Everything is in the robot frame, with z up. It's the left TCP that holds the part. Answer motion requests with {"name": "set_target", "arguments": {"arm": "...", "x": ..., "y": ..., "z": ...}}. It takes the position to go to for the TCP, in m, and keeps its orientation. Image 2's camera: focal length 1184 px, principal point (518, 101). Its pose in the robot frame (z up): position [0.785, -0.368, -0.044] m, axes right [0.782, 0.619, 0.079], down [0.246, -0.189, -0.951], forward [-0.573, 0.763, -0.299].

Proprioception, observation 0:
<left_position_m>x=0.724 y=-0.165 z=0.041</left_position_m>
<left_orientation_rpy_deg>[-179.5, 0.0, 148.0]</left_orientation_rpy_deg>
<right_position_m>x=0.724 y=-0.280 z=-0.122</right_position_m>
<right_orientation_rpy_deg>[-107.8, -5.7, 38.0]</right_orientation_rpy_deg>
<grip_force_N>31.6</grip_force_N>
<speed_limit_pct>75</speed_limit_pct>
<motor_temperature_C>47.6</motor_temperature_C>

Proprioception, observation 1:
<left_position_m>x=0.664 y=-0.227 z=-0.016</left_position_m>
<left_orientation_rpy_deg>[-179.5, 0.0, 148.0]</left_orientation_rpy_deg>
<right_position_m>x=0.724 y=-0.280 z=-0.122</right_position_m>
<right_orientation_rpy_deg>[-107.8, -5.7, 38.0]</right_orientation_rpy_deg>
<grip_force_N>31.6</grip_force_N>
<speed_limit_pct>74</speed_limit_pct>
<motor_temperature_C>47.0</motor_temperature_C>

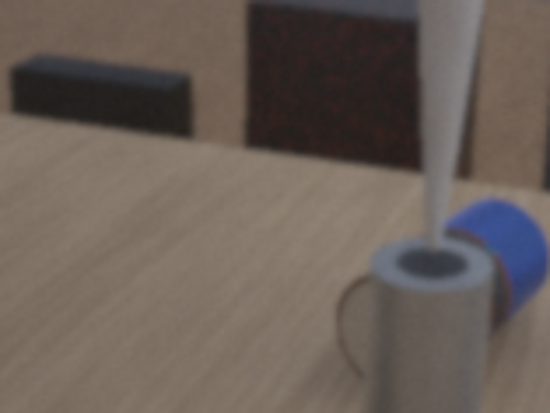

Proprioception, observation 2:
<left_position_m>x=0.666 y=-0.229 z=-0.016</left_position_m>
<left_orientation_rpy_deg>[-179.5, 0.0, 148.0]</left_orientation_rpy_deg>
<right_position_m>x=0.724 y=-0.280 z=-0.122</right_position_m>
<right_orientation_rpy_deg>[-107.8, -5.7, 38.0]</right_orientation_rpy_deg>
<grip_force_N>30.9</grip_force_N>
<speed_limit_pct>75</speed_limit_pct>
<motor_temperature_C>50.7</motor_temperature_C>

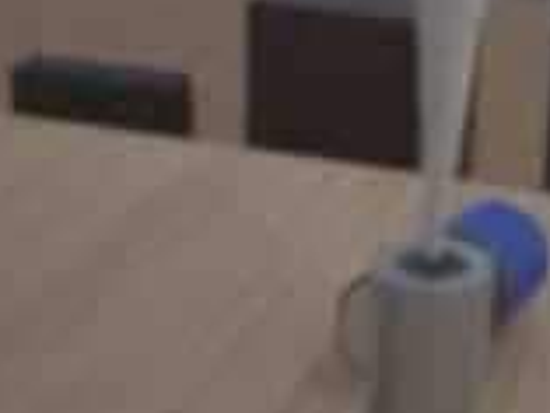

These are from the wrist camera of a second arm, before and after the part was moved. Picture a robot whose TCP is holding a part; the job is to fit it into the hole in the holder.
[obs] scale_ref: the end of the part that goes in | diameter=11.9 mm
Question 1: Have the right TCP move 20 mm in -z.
{"name": "set_target", "arguments": {"arm": "right", "x": 0.724, "y": -0.280, "z": -0.142}}
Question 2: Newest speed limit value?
75%
